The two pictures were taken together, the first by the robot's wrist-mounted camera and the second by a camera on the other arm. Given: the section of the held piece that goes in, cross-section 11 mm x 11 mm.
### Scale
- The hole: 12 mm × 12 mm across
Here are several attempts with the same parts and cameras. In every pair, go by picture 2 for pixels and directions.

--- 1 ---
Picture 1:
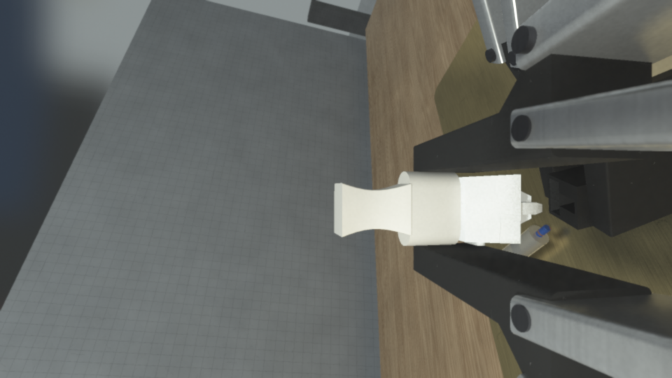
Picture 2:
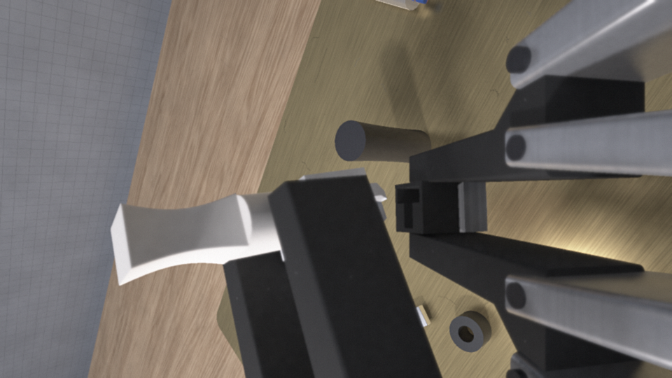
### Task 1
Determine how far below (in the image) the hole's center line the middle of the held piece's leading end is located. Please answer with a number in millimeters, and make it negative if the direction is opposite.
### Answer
-0.2
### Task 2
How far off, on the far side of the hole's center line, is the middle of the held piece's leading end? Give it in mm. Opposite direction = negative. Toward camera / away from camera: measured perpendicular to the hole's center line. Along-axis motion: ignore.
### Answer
0.0
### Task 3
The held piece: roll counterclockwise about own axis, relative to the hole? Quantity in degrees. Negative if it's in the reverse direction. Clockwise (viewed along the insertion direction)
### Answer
17
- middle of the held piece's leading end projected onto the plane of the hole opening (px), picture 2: (408, 206)
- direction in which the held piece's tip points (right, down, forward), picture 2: [0.78, -0.08, 0.62]

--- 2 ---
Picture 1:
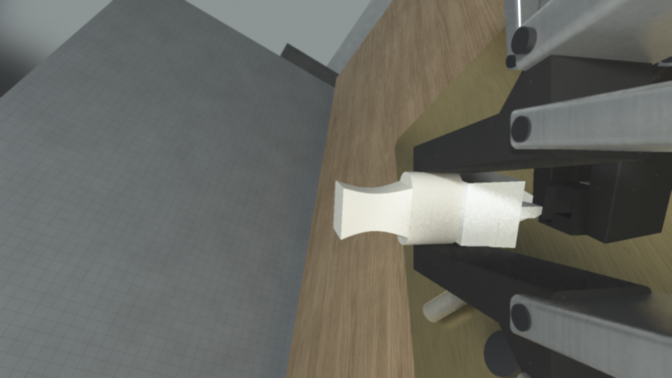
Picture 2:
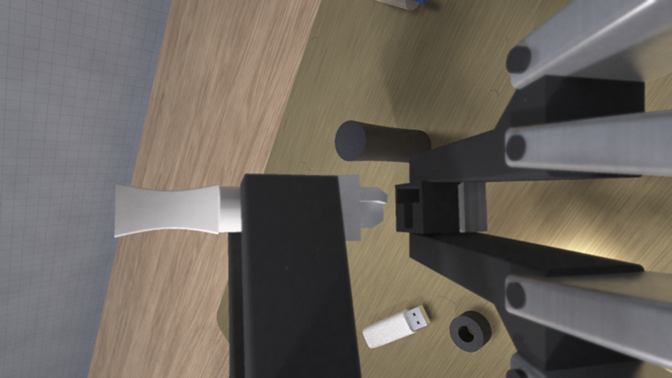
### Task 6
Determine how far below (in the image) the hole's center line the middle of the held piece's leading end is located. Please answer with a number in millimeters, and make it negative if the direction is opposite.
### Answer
0.0
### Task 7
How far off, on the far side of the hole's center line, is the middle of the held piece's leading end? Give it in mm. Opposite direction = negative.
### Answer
0.1
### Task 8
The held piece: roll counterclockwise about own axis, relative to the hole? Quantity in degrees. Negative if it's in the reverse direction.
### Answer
0
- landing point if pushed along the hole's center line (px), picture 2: (407, 207)
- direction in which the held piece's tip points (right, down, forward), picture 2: [0.93, 0.01, 0.36]
